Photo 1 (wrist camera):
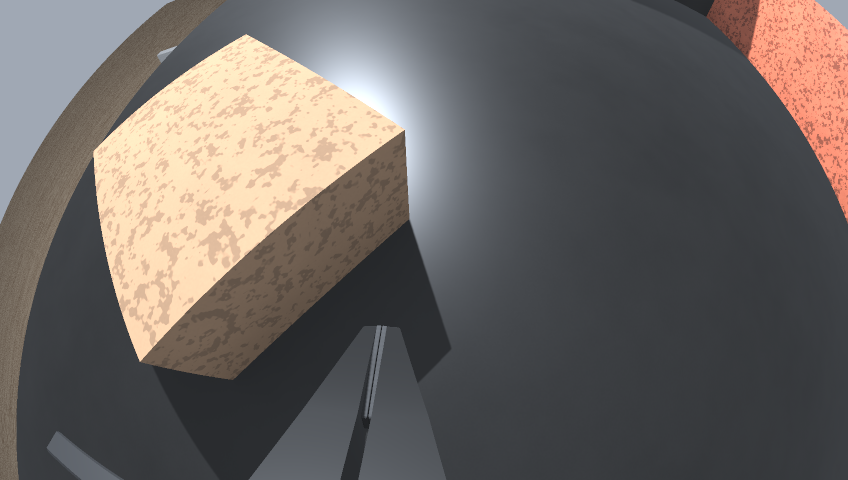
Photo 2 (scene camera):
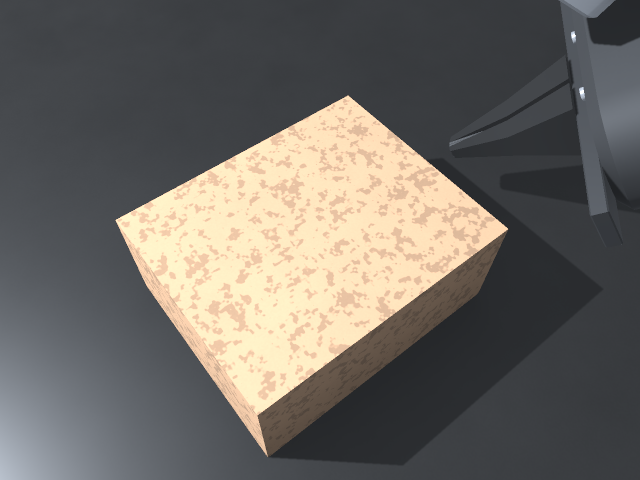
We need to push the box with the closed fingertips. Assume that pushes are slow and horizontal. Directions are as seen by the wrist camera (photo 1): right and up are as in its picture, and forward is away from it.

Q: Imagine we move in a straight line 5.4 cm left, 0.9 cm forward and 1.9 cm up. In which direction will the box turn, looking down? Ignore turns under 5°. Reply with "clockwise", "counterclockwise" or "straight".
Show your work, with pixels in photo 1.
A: The push goes from (382, 332) to (220, 253).
In photo 1, it goes mostly left.
The center of mass is at (222, 177). Projected to the push's height, it's at (218, 171).
The push's line passes below the center of mass.
Pushing left, below the center of mass, turns it clockwise.
Answer: clockwise
